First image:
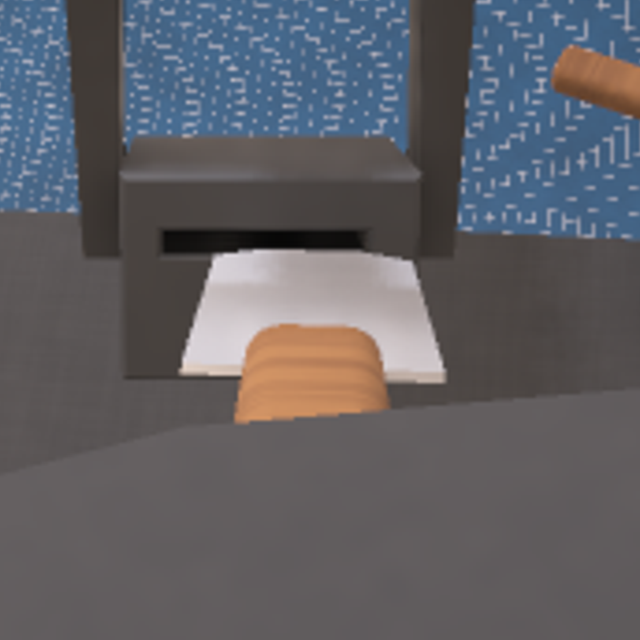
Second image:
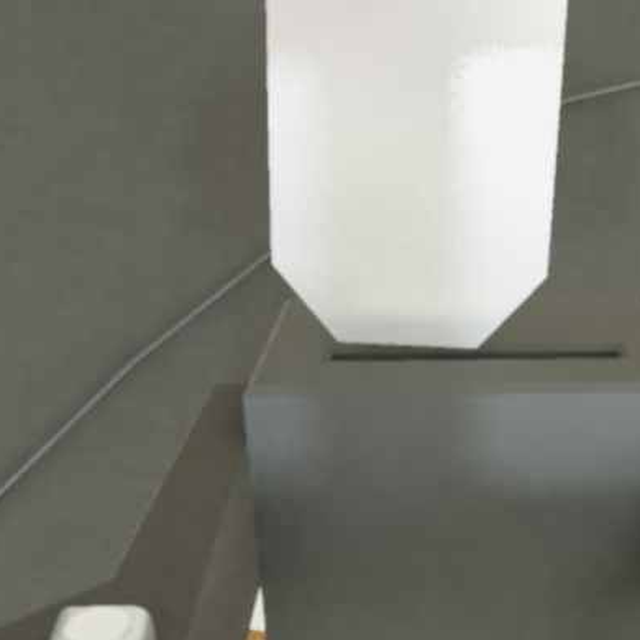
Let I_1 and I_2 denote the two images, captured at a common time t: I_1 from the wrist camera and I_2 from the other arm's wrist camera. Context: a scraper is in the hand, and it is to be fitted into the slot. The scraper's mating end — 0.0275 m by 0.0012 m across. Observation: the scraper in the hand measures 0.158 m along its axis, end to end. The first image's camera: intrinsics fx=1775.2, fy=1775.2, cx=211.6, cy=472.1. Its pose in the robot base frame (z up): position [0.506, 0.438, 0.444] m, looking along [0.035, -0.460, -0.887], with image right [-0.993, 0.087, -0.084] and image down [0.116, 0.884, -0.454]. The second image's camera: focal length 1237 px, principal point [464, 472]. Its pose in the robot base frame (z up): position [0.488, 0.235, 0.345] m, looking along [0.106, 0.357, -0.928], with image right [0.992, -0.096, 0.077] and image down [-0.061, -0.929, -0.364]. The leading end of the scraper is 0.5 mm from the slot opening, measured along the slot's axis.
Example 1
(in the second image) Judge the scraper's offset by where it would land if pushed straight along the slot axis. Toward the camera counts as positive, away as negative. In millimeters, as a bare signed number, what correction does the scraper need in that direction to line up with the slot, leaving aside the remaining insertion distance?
1
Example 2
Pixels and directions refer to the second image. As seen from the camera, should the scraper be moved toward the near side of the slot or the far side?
near
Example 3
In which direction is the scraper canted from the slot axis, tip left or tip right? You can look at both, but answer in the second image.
Left
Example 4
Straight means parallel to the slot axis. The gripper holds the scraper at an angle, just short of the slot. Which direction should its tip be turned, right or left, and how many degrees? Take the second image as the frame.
Right, 3 degrees
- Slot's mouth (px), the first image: [264, 243]
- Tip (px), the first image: [313, 252]
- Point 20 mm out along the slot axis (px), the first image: [268, 268]
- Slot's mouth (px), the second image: [475, 351]
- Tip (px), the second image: [407, 343]
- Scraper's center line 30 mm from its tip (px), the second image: [415, 38]
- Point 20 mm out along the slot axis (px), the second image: [473, 154]
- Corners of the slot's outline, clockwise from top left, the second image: [331, 347], [618, 344], [622, 356], [328, 359]
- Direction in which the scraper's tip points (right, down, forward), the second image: [-0.04, 0.91, 0.42]
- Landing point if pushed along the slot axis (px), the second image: [407, 348]
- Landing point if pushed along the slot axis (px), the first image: [313, 251]
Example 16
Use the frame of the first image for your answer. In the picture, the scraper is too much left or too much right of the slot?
Too much right
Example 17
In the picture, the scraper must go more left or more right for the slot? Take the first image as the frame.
More left
